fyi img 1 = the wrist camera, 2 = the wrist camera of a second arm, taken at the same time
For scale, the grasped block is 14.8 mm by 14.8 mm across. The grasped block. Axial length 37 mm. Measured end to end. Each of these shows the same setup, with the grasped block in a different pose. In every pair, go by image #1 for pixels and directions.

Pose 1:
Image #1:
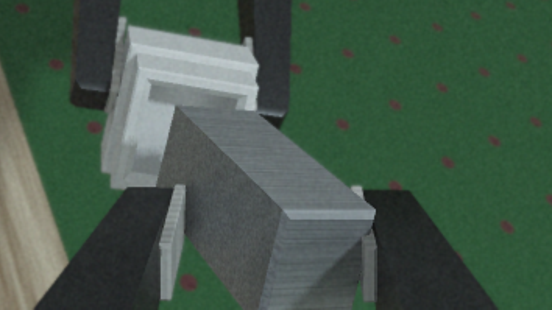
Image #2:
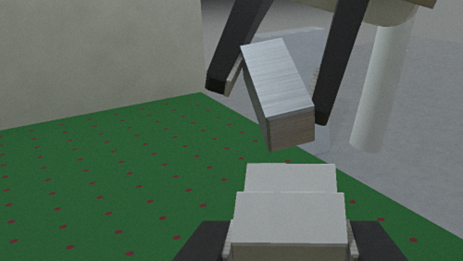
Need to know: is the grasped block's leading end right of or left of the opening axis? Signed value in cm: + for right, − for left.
+0.24
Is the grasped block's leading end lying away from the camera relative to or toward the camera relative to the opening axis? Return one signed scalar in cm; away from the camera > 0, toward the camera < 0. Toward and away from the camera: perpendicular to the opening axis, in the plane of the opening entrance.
-0.41
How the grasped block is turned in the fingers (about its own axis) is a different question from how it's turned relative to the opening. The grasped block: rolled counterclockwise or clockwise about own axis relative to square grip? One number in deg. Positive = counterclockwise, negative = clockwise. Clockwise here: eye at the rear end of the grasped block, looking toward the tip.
-15
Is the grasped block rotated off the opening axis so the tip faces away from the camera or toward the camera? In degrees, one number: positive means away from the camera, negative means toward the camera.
-8
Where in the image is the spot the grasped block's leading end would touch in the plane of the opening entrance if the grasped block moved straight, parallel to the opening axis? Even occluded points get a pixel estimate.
(192,113)
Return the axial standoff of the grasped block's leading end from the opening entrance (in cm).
1.72

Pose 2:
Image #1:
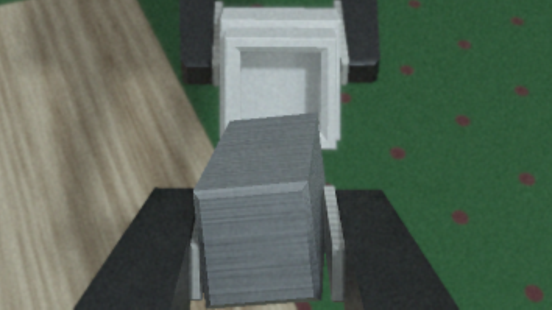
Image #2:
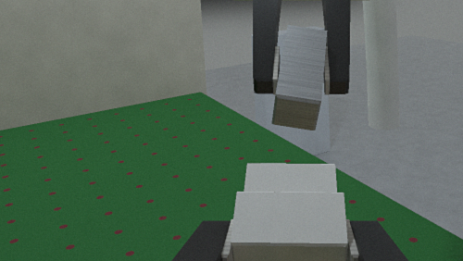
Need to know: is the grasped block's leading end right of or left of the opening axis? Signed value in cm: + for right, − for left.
-0.07
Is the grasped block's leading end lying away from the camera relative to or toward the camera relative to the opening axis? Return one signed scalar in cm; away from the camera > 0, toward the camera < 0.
+0.19
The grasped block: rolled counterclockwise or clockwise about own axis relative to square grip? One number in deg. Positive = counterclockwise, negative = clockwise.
+7
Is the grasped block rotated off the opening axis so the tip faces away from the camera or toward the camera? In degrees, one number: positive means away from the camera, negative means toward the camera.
+4
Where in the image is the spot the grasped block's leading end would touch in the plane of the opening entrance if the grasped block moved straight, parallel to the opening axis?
(277,103)
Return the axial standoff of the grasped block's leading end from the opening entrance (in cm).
3.08

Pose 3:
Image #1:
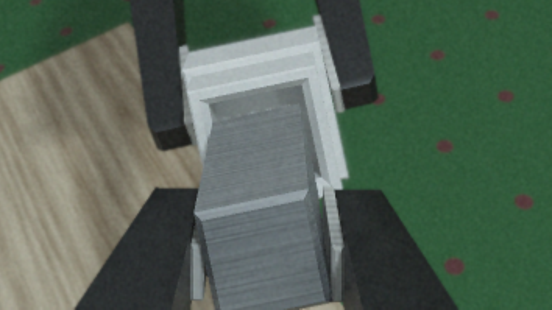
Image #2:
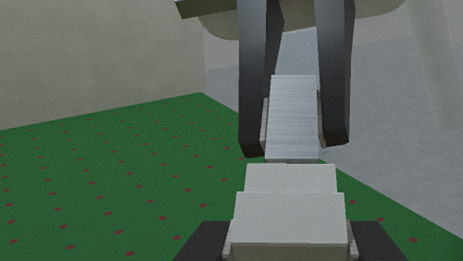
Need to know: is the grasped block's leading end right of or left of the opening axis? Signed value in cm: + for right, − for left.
+0.01
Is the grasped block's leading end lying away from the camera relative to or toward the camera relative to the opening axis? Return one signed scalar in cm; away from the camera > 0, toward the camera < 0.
+0.03
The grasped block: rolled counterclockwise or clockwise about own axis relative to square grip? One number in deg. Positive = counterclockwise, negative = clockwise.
+12
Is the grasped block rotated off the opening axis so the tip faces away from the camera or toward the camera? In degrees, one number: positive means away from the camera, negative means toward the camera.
0
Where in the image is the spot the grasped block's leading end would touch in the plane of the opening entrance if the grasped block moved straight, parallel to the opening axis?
(265,145)
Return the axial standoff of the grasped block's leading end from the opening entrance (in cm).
0.41

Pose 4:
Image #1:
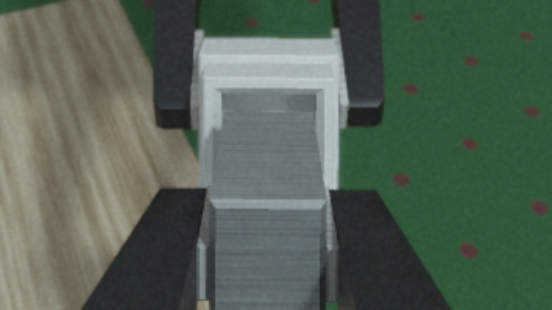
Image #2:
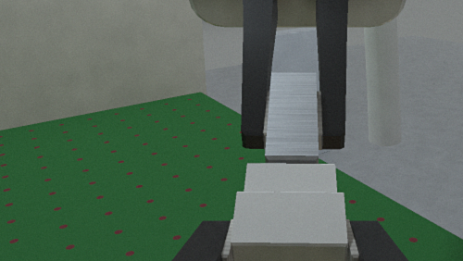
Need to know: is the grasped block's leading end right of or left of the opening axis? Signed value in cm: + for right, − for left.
0.00
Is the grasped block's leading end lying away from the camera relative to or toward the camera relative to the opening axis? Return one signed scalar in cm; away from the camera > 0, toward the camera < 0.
0.00
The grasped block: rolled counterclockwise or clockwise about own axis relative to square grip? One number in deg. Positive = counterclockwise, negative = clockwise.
0
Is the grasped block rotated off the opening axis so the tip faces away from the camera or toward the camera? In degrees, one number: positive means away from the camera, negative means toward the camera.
0
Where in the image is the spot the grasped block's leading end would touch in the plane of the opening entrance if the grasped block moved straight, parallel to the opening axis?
(268,143)
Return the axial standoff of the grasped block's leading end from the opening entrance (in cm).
0.50

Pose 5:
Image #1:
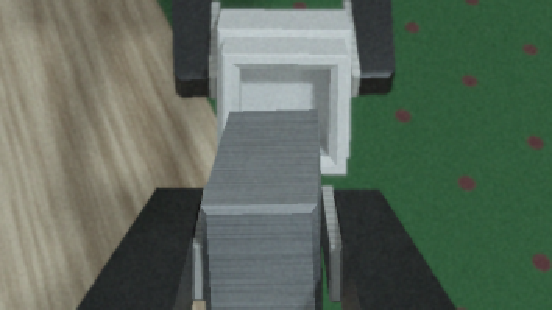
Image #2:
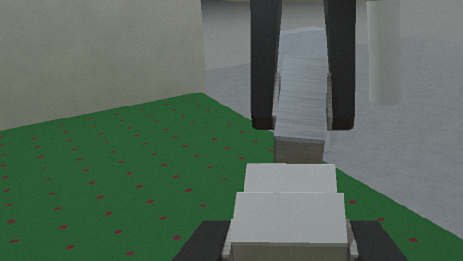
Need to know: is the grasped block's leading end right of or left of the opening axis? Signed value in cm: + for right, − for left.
-0.17
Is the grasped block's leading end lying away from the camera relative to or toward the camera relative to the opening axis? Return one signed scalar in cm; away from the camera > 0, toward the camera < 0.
+0.09
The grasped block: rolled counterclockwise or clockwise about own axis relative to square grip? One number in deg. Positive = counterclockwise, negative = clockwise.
+3
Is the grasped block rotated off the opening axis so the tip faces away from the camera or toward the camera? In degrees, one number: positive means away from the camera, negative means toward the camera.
+4
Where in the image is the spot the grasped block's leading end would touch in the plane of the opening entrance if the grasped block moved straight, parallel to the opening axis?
(275,120)
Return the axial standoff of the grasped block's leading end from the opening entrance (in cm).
1.28
